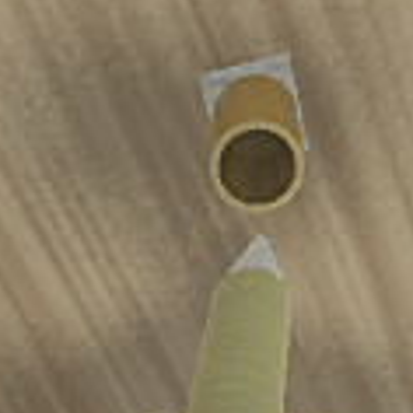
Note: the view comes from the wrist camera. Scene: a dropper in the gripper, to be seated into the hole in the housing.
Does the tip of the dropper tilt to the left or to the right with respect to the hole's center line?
right

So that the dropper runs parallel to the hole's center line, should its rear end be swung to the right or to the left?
right

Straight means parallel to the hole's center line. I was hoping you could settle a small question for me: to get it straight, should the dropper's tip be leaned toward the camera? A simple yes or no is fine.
Yes

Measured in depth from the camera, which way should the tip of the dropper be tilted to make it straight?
Toward the camera

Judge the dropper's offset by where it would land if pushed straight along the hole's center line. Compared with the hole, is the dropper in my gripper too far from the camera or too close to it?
It's too far from the camera.

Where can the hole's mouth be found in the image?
(257, 167)

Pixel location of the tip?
(260, 241)

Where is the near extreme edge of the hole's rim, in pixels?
(255, 128)

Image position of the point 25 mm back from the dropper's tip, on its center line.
(250, 307)

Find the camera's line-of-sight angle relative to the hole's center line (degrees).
21

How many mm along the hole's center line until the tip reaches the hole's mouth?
20.1 mm

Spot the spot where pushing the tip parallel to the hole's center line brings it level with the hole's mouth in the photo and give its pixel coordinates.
(258, 192)
